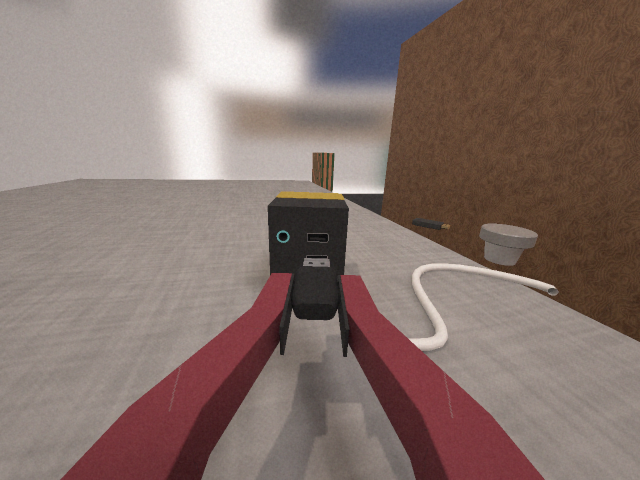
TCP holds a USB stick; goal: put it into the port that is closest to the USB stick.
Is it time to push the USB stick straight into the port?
Yes. It's lined up and straight, so guide it straight in.
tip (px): [316, 262]
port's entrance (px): [317, 237]
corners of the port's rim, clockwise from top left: [307, 233], [328, 234], [327, 242], [307, 241]
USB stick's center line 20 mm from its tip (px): [315, 283]
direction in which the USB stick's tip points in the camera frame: [0.00, -0.33, 0.94]
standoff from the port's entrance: 36.2 mm
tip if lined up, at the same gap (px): [316, 262]
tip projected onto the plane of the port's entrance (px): [317, 238]
